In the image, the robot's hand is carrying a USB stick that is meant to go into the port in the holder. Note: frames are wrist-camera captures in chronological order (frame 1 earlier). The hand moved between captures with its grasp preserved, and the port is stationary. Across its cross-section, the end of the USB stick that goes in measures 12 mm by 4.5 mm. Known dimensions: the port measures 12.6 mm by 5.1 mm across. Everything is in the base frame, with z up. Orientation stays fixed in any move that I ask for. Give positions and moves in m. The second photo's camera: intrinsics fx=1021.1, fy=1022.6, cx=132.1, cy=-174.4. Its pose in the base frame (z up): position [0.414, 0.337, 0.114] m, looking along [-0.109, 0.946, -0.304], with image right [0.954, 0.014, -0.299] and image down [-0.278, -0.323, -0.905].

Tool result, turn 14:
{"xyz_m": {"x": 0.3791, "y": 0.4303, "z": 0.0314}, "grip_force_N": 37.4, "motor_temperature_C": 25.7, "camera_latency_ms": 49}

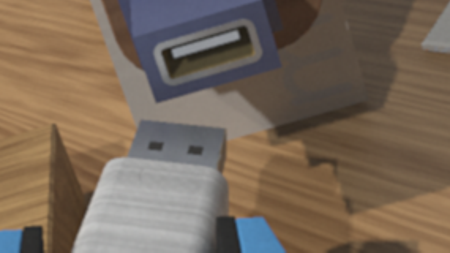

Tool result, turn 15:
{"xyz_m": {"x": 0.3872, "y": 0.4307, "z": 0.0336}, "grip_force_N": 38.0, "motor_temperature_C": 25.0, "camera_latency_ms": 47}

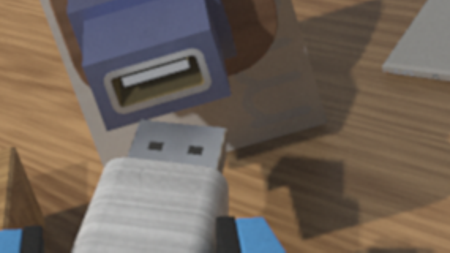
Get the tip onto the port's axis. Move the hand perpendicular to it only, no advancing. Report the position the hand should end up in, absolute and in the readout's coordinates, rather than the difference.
{"x": 0.3855, "y": 0.4306, "z": 0.0389}
